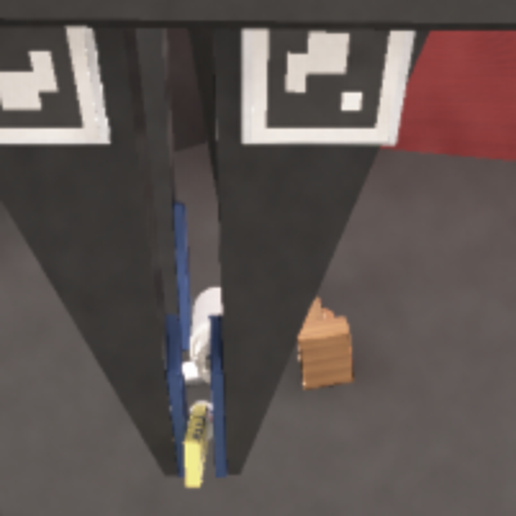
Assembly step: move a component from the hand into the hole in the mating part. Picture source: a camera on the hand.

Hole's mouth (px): [216, 364]
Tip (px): [203, 414]
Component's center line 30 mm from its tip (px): [192, 463]
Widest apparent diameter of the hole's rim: 26 px
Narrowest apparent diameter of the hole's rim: 25 px
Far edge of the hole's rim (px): [216, 376]
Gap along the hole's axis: 20.4 mm
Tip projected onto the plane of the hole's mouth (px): [205, 376]

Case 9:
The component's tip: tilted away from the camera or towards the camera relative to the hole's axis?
Away

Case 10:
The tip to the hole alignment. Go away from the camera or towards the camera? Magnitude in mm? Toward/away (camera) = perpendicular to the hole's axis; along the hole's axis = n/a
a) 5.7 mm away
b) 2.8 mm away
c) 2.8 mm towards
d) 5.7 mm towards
c

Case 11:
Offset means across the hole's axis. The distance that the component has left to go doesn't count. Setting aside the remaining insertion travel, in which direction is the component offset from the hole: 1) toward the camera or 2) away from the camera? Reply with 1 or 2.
2

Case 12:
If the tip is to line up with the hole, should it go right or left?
Right

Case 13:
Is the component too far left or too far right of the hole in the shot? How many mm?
Left, 2.1 mm
